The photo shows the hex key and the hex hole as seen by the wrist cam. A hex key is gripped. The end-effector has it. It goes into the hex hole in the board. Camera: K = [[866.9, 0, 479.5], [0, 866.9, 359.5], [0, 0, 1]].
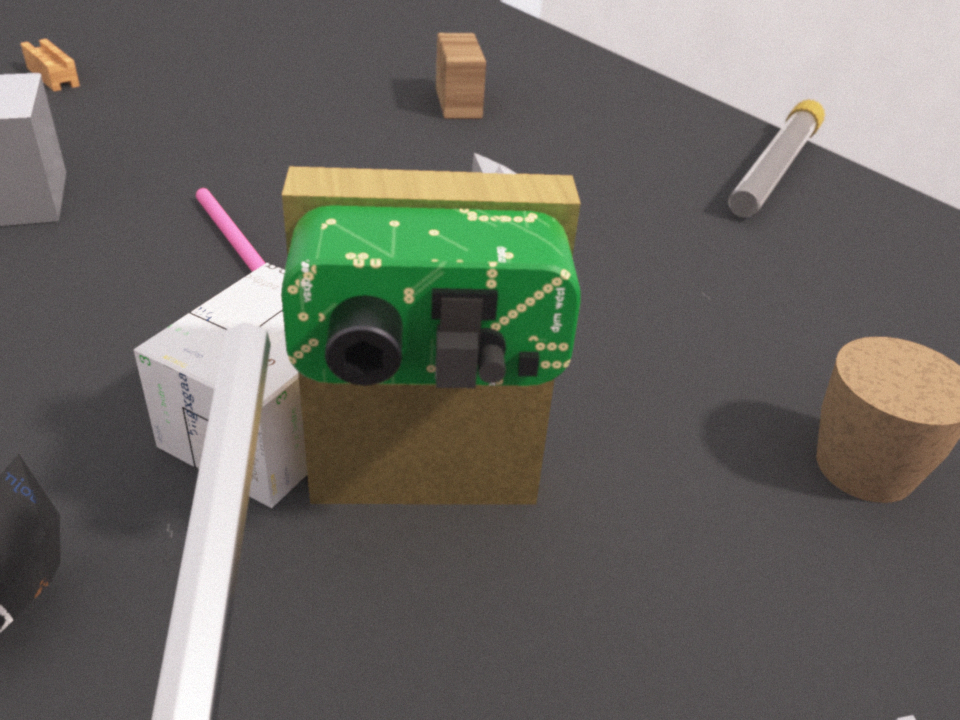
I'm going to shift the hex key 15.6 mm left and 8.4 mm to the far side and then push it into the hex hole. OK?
No. That move goes the wrong way. Tilt the hex key's tail end 3° left and 13° to the near side, pivoting on its tip. Twist it 4° clockwise, as seen from its tail end. Move the hex key 15.6 mm right and 8.4 mm to the far side. Then push it straight in.
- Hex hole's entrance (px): (363, 358)
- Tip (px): (249, 335)
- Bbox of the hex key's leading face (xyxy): [226, 320, 270, 348]
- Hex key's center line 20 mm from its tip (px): (226, 469)
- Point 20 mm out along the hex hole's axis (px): (354, 455)
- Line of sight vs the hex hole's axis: 39°
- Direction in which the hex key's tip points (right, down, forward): [-0.04, -0.78, 0.62]
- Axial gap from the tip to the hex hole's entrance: 9.6 mm
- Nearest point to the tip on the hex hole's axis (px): (359, 401)
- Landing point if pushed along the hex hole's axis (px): (260, 292)
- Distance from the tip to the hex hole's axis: 17.7 mm
